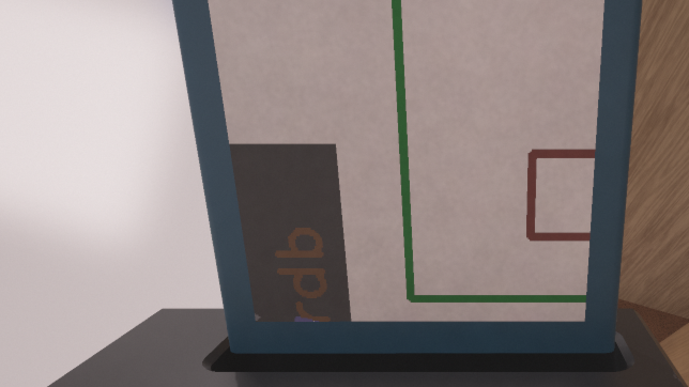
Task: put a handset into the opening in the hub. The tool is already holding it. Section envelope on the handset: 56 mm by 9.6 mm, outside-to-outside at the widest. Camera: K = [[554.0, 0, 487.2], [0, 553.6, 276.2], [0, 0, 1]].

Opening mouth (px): x=422, y=346
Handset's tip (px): x=425, y=338
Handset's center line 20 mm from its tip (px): x=419, y=209
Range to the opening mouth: 8.5 cm
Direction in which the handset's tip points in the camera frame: [0.00, 0.95, 0.32]
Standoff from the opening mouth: 1 mm
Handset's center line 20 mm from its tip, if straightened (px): x=419, y=209
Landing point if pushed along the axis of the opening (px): x=425, y=344

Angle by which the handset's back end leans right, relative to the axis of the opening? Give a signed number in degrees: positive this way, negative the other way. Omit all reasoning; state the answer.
0

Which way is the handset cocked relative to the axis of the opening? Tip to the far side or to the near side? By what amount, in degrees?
0 deg

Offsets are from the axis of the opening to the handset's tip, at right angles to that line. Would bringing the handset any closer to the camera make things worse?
No
